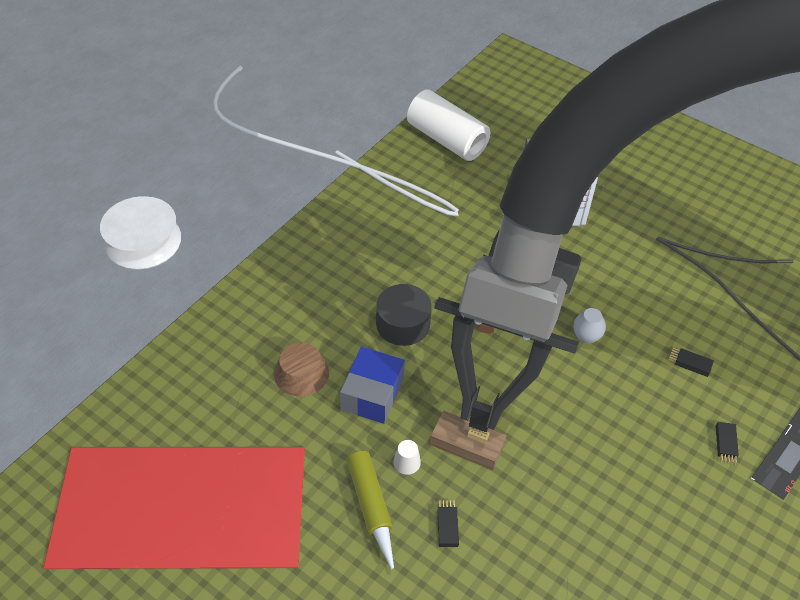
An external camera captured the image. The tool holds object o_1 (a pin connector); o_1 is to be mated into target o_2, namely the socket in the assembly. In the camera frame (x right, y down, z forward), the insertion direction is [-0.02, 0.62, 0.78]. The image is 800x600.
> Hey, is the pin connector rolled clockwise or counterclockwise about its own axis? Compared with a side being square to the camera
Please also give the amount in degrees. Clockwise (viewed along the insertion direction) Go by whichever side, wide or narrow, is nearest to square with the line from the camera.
Clockwise, 10°
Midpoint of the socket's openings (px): (478, 432)
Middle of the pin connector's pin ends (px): (478, 430)
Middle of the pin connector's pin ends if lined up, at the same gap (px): (479, 430)
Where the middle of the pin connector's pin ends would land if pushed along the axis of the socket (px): (477, 431)
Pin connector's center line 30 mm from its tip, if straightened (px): (482, 408)
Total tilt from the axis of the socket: 0°
